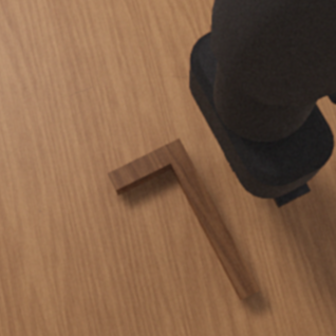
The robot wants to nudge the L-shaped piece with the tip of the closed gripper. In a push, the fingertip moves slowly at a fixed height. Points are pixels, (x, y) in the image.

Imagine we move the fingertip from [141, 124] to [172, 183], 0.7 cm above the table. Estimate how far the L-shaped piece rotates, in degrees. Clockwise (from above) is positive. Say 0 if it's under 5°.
0
